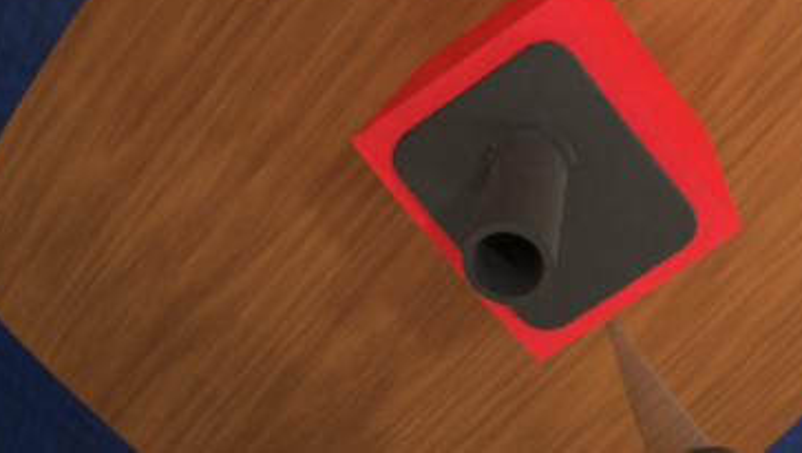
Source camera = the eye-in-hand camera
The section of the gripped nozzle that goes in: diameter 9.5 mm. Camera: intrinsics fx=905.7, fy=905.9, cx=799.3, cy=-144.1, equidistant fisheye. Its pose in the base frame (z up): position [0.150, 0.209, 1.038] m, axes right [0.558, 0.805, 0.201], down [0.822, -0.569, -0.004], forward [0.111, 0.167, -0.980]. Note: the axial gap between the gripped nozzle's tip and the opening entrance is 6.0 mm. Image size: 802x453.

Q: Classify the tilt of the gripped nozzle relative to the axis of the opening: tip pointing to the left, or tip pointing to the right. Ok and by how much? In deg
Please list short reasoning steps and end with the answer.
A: Tip at (610, 324)
30 mm back along its center line: (660, 418)
If it were straight, that would be at (614, 425)
The difference has a component of 45.5 px to the right
At about 7.31 px/mm, that's 45.5 / 7.31 = 6.2 mm
Its rear end leans asin(6.2 / 30) = 12° that way, so its tip points to the left
=> 12° left
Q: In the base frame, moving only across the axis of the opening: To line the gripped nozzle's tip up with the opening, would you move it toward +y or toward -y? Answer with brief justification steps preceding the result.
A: Move to the right ≈ -18.2 mm, along [0.70, 0.72, 0.00]
Move away from the viewer ≈ -5.6 mm, along [0.72, -0.70, 0.00]
y: -18.2 × 0.72 + -5.6 × -0.7 = -9.2 mm
=> -y
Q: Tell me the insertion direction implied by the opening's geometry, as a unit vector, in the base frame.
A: [0.00, 0.00, -1.00]
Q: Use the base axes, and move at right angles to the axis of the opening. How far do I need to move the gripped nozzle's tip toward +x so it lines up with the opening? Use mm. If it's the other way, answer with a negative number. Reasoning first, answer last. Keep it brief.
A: Move to the right ≈ -18.2 mm, along [0.70, 0.72, 0.00]
Move away from the viewer ≈ -5.6 mm, along [0.72, -0.70, 0.00]
x: -18.2 × 0.7 + -5.6 × 0.72 = -16.8 mm
=> -16.8
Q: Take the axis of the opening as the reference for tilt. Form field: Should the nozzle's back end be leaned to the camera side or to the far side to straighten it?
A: The back end should be leaned 3° to the far side.
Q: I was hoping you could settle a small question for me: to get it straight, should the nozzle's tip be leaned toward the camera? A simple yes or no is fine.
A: Yes
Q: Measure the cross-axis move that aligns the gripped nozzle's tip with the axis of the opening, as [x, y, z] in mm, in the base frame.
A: [-16.7, -9.1, 0.0]
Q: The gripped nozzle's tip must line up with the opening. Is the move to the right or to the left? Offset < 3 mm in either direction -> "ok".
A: left
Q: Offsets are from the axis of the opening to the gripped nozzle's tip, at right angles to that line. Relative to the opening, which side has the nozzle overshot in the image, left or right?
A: Right
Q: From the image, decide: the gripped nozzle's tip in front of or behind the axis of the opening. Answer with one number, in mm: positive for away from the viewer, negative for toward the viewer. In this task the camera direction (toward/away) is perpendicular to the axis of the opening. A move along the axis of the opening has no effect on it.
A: 5.6
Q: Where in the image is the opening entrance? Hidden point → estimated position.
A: (507, 265)
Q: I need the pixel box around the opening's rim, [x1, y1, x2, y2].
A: [471, 231, 544, 297]
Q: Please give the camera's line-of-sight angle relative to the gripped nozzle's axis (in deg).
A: 30
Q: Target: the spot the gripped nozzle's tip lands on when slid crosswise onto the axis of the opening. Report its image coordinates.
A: (504, 280)
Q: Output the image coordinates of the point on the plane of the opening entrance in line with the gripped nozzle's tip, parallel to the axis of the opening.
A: (610, 307)
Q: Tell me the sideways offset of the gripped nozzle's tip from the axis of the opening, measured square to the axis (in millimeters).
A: 19.1
